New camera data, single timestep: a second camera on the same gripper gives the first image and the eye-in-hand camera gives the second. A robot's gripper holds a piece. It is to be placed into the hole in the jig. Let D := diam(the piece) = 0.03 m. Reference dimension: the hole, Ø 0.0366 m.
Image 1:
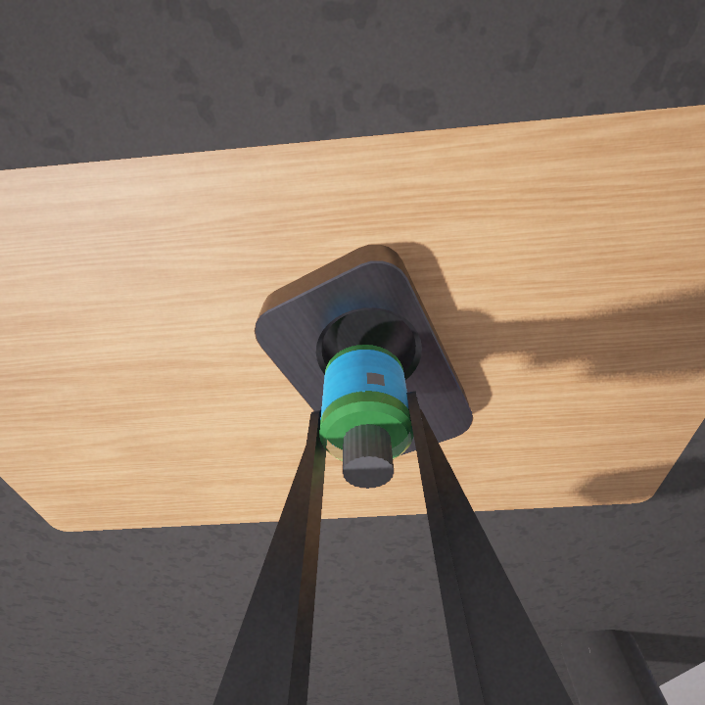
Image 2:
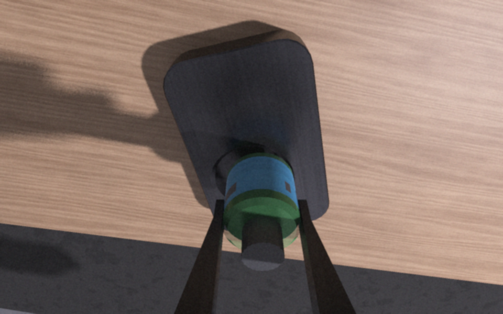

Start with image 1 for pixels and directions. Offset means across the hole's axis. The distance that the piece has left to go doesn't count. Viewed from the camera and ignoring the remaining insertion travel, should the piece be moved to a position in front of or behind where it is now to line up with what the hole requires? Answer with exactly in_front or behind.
in_front

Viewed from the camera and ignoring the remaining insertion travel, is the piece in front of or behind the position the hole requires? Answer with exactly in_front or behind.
behind

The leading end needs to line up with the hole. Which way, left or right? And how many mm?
Right, 2.2 mm

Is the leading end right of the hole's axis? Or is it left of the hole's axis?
Left

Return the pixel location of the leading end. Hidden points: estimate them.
(364, 373)

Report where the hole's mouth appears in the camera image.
(368, 353)

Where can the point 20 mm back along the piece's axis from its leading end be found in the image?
(365, 410)

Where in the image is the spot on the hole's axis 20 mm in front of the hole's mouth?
(371, 388)

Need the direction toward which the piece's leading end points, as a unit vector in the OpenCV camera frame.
[-0.01, -0.59, 0.81]

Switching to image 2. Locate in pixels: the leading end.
(260, 177)

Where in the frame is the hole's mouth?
(252, 181)

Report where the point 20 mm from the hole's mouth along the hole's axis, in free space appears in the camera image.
(252, 209)

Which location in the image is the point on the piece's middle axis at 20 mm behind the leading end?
(261, 207)

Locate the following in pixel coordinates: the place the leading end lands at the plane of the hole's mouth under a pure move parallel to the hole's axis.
(259, 171)

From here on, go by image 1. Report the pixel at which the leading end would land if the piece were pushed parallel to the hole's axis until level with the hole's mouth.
(363, 366)
